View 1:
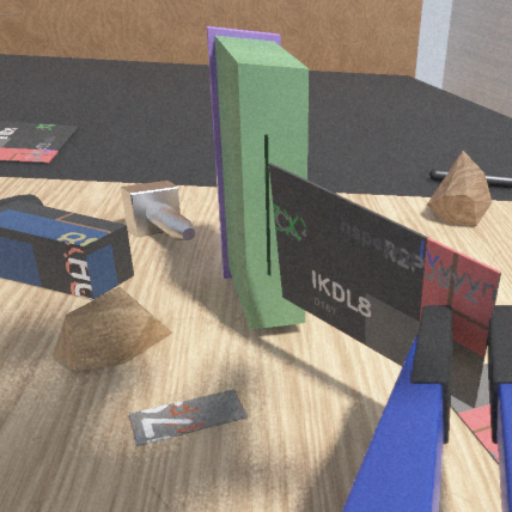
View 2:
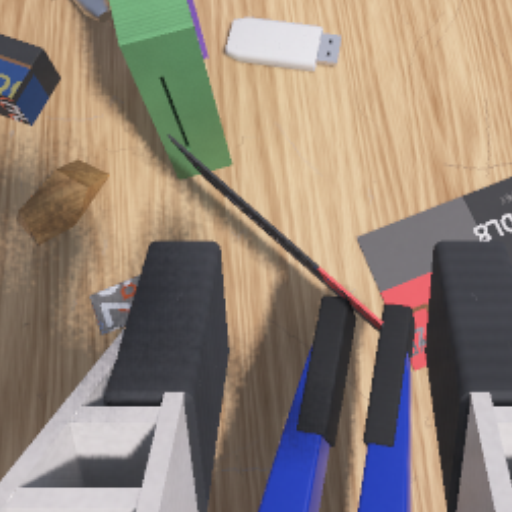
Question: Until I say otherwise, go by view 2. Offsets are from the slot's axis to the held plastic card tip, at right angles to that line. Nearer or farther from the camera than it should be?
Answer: farther

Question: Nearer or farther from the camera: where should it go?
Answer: nearer

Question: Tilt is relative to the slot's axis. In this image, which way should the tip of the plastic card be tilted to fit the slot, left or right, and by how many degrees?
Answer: Right, 32 degrees

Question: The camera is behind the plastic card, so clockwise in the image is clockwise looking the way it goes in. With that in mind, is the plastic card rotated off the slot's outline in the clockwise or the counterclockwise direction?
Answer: It's rotated off in the counterclockwise direction.

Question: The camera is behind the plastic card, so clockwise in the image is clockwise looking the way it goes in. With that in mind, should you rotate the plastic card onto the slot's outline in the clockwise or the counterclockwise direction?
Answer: Rotate it in the clockwise direction.

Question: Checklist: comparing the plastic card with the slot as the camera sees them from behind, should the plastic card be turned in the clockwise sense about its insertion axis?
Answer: Yes

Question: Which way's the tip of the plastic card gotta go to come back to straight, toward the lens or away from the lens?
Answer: Away

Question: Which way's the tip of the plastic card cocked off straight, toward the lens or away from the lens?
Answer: Toward
